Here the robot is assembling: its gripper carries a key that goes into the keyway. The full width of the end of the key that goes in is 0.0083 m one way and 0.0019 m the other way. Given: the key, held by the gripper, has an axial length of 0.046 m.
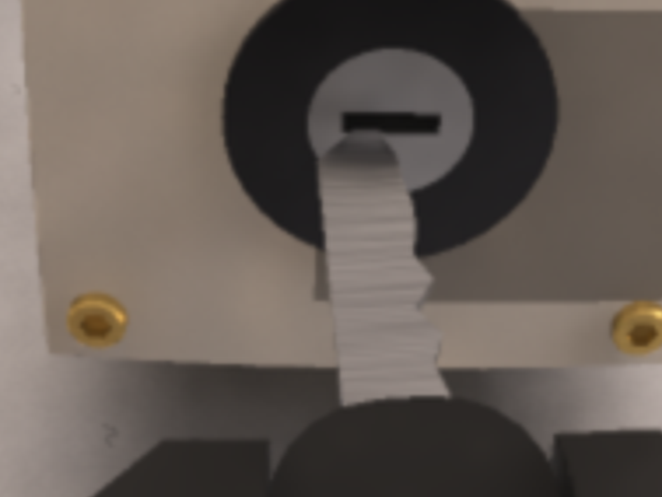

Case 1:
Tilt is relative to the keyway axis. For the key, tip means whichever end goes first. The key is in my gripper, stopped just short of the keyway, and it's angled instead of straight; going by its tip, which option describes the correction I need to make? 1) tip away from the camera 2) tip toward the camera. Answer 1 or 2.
1
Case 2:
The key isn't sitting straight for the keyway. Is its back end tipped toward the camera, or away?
Away
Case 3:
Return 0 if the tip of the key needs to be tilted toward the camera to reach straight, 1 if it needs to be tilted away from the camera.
1
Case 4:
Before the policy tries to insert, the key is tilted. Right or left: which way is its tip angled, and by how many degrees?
Left, 2.8 degrees
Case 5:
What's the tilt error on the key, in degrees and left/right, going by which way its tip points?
2.8° left
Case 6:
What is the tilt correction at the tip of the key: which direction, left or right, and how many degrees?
Right, 2.8°
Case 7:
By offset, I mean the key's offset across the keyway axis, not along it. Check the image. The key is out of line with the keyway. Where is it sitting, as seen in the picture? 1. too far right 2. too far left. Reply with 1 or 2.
2
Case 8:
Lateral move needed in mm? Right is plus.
2.5 mm
